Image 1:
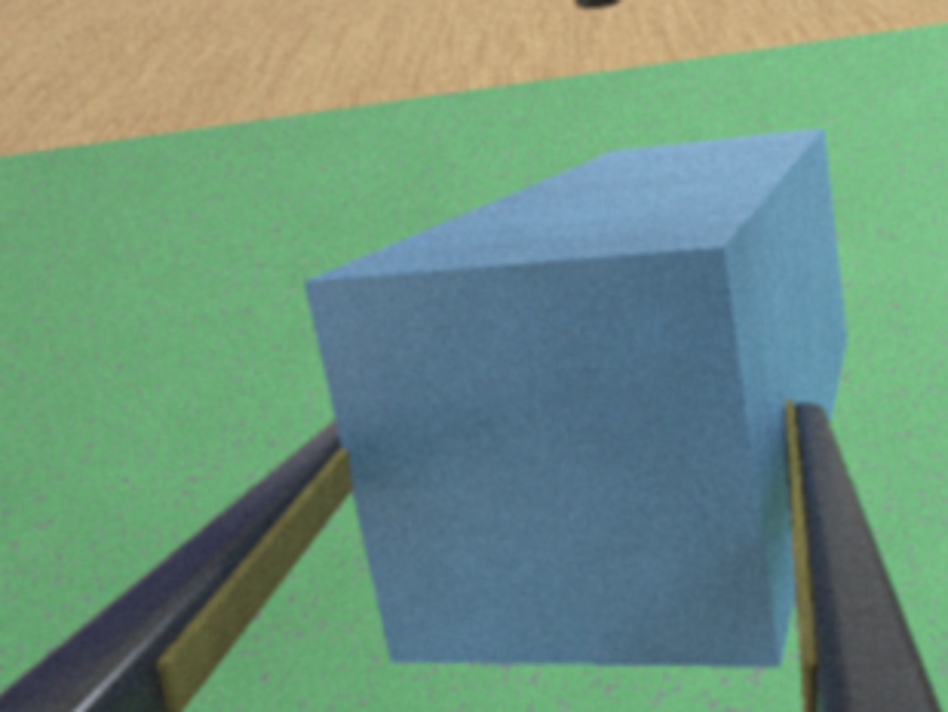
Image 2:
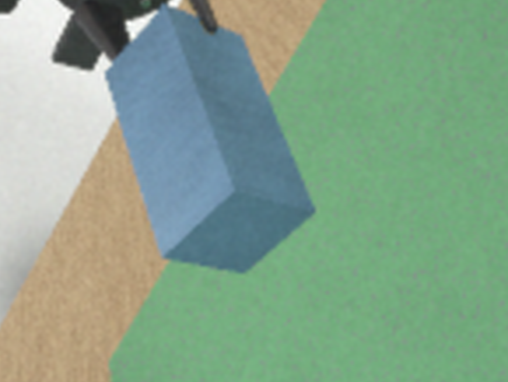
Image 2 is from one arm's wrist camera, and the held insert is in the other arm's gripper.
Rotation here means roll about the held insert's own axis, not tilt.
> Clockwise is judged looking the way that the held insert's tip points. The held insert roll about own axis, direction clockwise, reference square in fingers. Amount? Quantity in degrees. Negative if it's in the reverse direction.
-7.1
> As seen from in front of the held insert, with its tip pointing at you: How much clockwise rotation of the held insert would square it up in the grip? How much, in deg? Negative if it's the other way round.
-7.1
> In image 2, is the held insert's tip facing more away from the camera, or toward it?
toward
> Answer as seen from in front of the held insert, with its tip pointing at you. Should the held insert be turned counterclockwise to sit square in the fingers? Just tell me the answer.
yes
